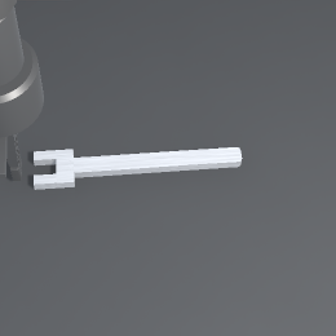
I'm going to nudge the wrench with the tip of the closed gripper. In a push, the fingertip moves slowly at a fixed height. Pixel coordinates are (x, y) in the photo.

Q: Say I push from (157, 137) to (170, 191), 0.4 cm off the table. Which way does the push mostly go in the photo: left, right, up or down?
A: down

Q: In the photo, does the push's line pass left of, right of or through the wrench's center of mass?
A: Right of it

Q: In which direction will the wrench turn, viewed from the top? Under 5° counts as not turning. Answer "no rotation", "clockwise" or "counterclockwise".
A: clockwise
